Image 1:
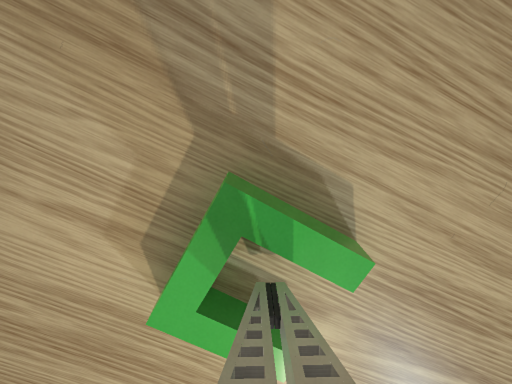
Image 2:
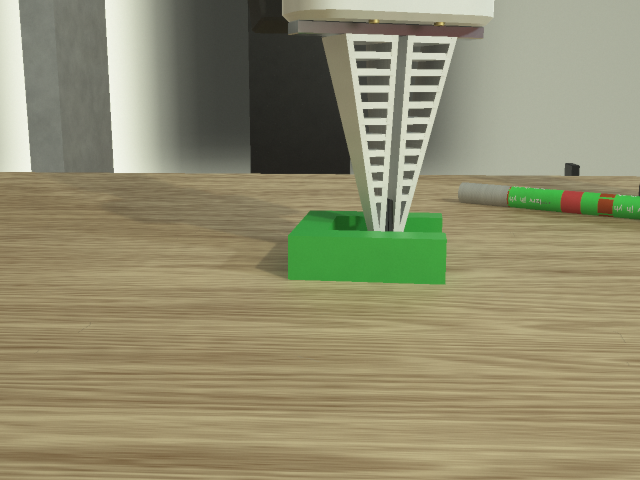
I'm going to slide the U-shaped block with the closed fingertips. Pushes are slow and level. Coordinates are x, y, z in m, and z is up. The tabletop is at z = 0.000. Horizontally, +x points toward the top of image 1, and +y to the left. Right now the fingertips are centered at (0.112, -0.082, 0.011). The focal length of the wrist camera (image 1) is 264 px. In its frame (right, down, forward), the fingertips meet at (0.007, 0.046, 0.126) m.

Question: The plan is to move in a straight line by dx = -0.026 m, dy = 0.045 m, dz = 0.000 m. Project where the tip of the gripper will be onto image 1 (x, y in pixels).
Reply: (179, 334)

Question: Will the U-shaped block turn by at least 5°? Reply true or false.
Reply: true
